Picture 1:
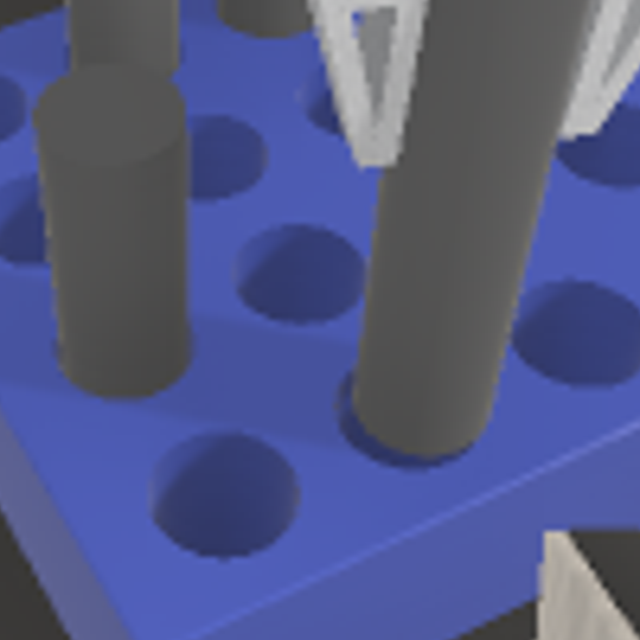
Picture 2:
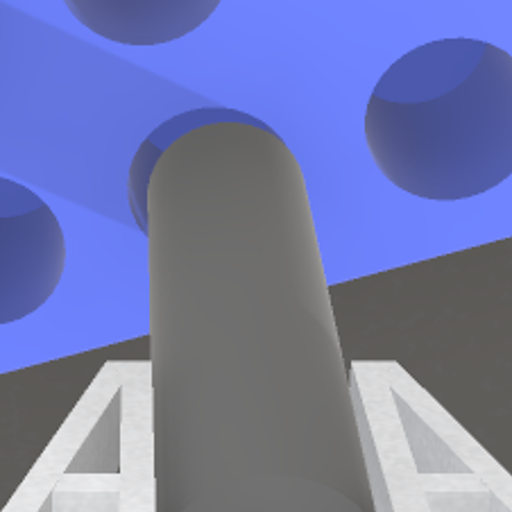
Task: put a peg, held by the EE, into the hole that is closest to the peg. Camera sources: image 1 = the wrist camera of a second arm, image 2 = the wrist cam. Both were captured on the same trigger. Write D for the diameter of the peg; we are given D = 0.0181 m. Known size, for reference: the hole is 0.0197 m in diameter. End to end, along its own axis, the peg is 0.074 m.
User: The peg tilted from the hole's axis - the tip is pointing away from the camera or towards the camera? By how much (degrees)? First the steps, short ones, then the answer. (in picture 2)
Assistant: If it were straight, the peg would be seen about 24° from end-on
It's seen about 24° from end-on
Its tail end leans 24 - 24 = 0°
Answer: 0°
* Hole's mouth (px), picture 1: (408, 409)
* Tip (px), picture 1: (421, 400)
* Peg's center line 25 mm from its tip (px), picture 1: (444, 272)
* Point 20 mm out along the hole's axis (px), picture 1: (425, 310)
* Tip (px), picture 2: (226, 196)
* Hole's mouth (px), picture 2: (212, 187)
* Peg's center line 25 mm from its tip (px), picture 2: (237, 293)
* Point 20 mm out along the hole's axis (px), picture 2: (219, 261)
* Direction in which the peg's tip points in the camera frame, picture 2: [0.00, -0.45, 0.89]
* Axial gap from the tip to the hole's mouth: 1.9 mm
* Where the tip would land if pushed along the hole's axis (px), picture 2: (225, 189)
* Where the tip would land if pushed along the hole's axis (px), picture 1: (419, 409)
